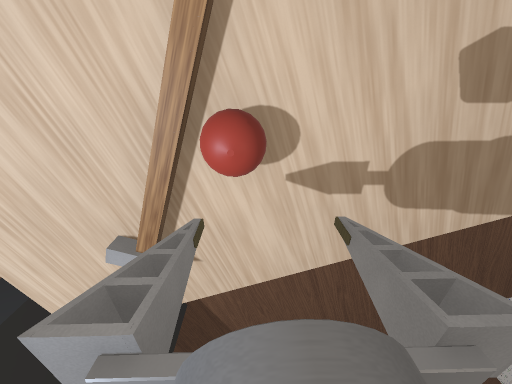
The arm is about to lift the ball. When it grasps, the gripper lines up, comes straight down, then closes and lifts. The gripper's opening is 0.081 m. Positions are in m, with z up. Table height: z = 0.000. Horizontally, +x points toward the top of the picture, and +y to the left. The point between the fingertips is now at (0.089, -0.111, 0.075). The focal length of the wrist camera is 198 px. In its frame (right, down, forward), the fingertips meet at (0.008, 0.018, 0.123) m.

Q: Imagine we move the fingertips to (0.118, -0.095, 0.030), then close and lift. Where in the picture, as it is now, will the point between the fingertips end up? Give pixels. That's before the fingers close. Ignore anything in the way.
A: (245, 154)

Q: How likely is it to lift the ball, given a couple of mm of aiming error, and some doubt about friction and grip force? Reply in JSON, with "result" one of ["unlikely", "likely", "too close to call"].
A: {"result": "likely"}

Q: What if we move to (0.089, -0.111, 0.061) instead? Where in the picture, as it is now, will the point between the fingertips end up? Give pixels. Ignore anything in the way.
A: (268, 209)

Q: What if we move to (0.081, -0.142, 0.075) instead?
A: (317, 230)

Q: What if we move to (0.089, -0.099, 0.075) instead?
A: (250, 221)

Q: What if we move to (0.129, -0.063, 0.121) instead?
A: (133, 204)
